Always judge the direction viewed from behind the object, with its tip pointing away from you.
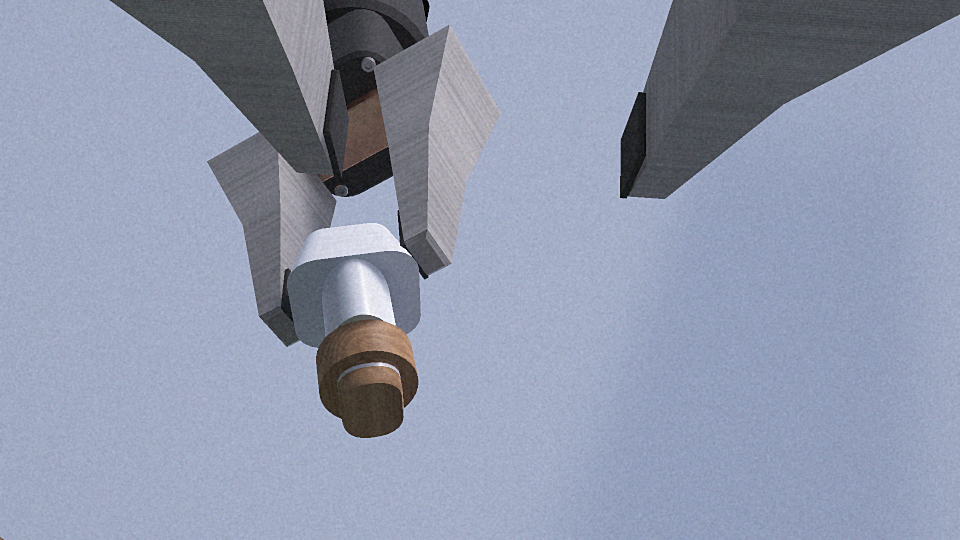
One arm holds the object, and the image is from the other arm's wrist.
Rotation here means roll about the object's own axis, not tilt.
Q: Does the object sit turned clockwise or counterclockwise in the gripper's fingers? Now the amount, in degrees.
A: counterclockwise, 28 degrees
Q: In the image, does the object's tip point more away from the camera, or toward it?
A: toward
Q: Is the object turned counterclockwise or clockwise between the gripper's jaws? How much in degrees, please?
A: counterclockwise, 28 degrees
